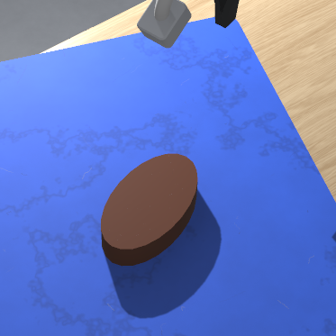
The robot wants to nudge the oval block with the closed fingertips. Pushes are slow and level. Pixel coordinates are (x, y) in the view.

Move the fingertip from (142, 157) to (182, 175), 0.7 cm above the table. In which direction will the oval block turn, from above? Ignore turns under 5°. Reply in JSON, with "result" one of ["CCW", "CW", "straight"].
{"result": "CW"}
